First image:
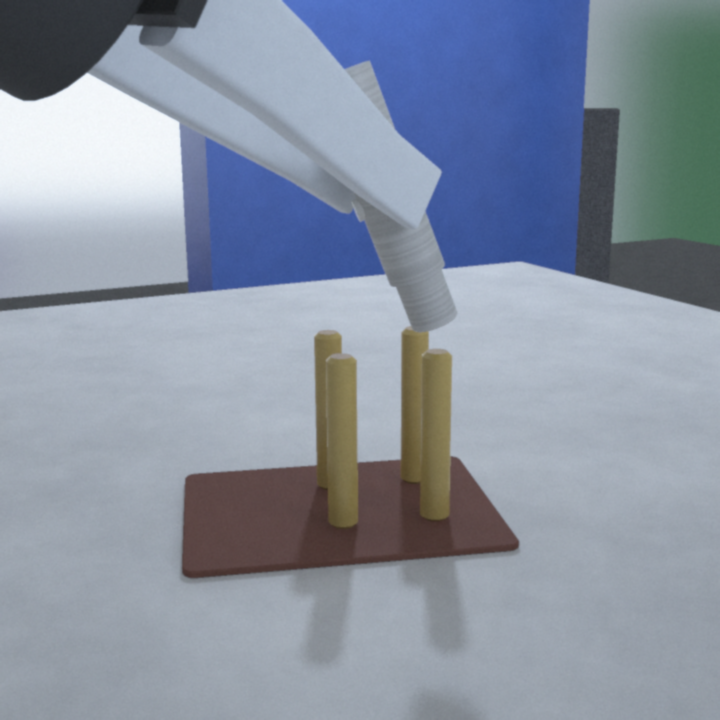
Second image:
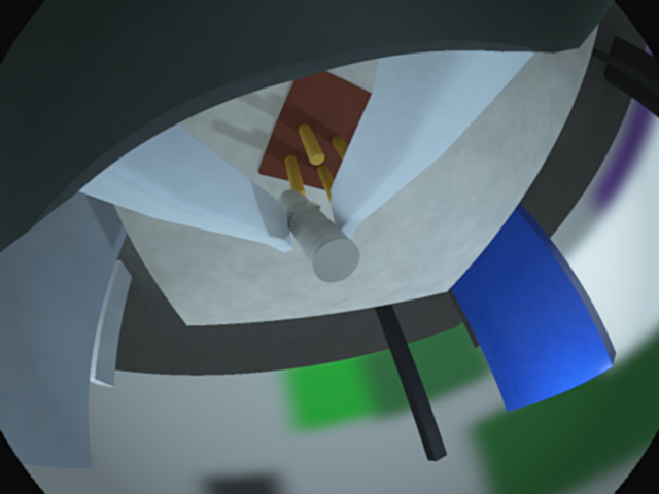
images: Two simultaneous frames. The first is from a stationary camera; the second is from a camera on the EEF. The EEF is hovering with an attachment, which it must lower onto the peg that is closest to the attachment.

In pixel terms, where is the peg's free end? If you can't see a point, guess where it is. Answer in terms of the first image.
[437, 351]
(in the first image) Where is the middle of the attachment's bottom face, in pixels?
[435, 321]
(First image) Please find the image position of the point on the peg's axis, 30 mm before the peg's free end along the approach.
[438, 270]
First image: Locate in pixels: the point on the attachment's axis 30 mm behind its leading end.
[405, 243]
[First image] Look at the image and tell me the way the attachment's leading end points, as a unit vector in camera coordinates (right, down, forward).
[0.36, 0.87, 0.33]
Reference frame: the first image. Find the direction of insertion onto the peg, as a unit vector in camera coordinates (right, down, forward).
[0.01, 0.96, 0.27]
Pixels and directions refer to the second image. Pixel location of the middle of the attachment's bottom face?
[289, 200]
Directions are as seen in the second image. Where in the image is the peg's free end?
[299, 196]
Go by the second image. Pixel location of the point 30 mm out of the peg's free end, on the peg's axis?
[305, 221]
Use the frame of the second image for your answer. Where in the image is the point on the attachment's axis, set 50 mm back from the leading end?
[308, 225]
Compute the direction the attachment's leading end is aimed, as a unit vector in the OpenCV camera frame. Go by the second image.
[-0.36, -0.44, 0.82]
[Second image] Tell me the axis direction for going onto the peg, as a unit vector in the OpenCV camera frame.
[-0.23, -0.74, 0.63]
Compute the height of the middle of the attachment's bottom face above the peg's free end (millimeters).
14 mm
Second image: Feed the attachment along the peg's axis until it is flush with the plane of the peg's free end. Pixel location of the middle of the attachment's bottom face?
[287, 189]
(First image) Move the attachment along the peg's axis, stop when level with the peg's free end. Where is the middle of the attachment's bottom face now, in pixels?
[434, 359]
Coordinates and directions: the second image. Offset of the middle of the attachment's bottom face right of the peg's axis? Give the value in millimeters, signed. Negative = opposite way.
-8
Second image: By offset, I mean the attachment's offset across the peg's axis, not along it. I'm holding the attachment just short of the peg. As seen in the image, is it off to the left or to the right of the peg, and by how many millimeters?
To the left, 8 mm
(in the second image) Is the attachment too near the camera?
Yes
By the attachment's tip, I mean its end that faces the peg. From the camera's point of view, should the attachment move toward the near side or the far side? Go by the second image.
Toward the far side.
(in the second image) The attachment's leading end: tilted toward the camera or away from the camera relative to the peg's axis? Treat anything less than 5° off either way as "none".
Away
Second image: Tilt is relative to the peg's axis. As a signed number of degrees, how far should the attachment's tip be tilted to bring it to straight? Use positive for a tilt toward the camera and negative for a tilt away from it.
+19°
